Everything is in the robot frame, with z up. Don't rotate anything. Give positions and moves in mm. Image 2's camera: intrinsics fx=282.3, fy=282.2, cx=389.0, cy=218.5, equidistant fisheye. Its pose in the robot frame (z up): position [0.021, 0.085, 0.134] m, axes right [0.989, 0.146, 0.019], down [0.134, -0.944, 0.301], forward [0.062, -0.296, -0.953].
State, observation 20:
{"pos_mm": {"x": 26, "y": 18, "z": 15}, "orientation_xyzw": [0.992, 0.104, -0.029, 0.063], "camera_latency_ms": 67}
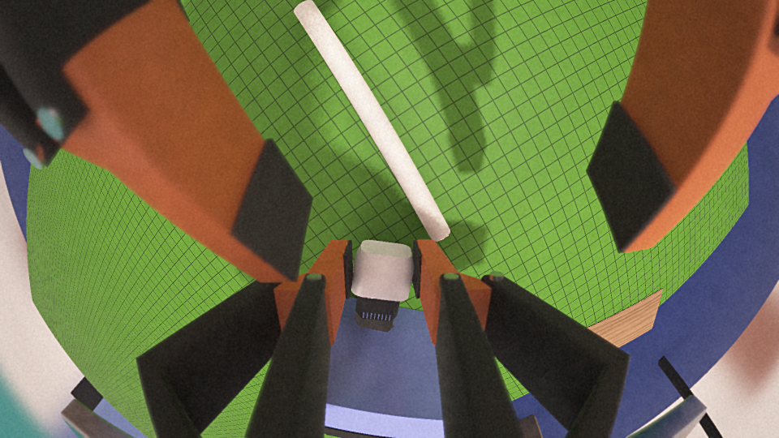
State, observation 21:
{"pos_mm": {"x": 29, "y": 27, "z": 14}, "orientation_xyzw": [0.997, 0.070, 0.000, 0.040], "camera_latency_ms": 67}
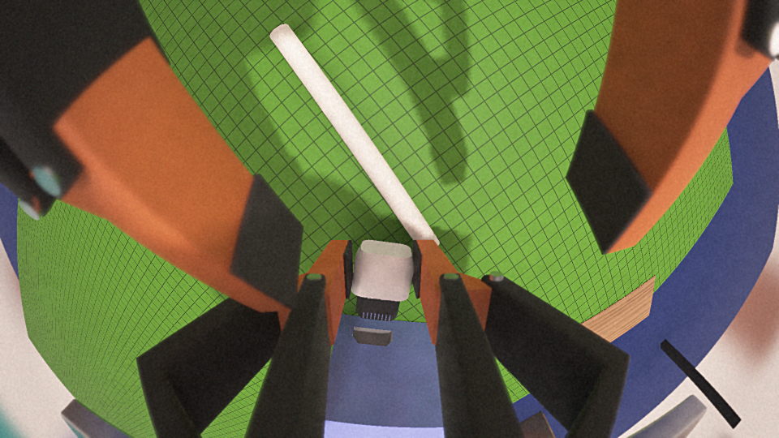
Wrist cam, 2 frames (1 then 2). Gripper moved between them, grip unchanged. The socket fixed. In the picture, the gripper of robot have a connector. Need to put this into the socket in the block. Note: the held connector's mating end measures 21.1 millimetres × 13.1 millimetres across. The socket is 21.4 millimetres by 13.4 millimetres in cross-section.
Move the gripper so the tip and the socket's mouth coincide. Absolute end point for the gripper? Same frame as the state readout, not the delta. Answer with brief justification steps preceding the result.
Now at {"x": 29, "y": 27, "z": 14}
Move by {"x": 0, "y": -17, "z": 0}
x: 29 + 0 = 29
y: 27 - 17 = 10
z: 14 + 0 = 14
Answer: {"x": 29, "y": 10, "z": 14}
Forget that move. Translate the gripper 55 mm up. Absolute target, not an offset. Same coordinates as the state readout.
{"x": 29, "y": 27, "z": 69}
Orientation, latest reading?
[0.997, 0.070, 0.000, 0.040]
